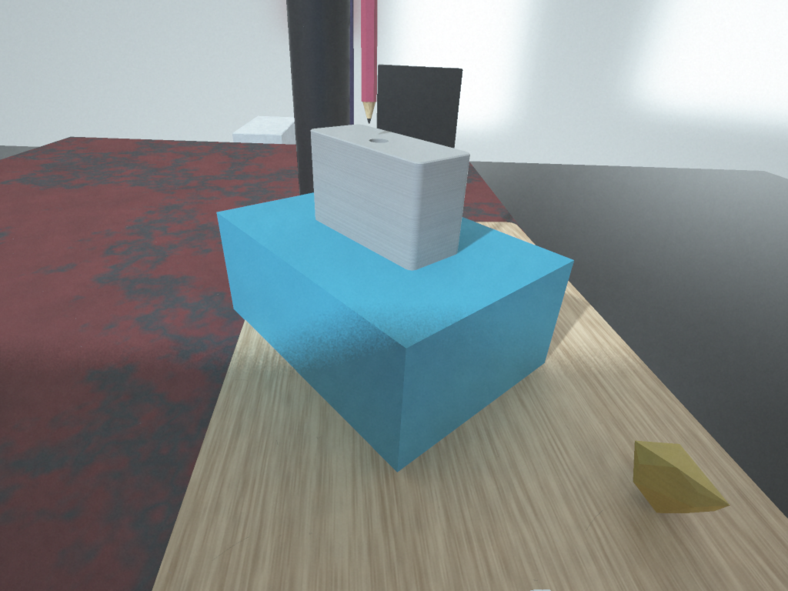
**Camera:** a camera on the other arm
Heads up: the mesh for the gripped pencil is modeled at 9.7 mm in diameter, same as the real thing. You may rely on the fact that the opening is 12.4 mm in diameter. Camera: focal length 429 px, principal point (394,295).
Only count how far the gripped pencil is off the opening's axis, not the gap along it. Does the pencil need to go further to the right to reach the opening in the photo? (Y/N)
Y

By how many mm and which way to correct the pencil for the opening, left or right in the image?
6.3 mm right

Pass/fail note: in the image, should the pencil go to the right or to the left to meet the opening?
To the right

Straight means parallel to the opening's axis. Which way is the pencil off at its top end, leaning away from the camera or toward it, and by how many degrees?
Away from the camera, 5.3°

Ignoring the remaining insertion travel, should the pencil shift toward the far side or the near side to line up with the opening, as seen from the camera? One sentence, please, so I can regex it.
It should shift toward the near side.

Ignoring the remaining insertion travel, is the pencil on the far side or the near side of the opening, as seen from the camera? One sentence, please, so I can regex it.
It is on the far side.
